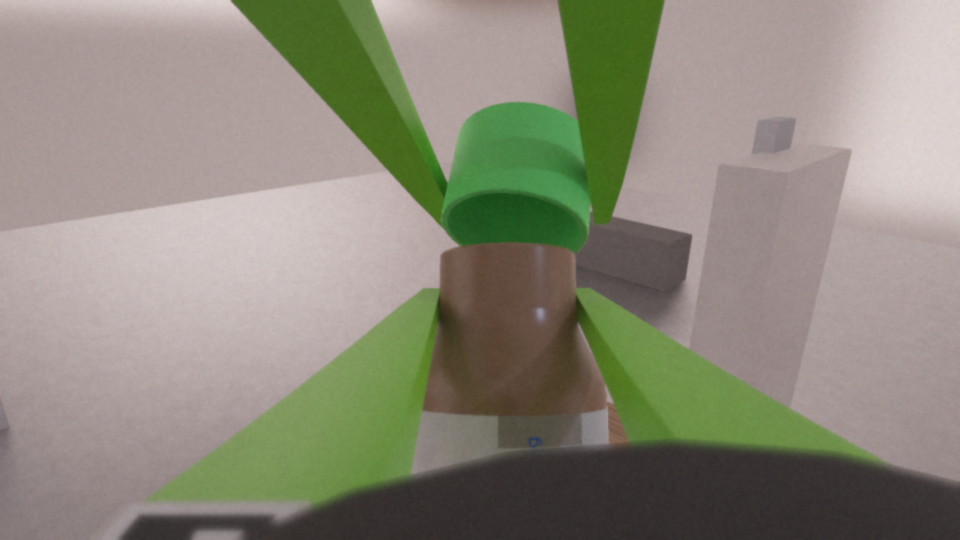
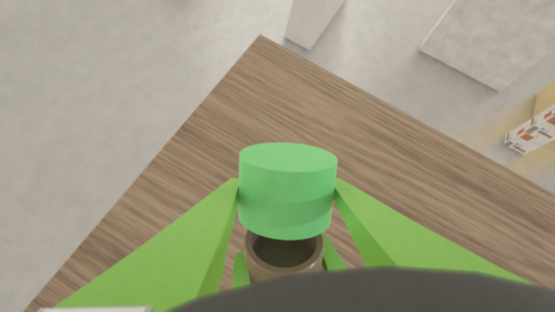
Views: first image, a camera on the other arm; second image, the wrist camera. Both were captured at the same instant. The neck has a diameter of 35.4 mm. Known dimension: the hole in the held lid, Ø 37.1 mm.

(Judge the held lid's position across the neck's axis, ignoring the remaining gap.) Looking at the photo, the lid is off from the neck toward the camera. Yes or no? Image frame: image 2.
No
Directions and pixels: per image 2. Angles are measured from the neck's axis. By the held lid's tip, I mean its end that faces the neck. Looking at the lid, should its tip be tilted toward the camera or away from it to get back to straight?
away
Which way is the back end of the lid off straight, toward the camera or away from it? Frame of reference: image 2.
Away from the camera, by 20°.
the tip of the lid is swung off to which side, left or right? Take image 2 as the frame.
left
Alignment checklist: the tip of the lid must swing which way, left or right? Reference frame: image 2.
right
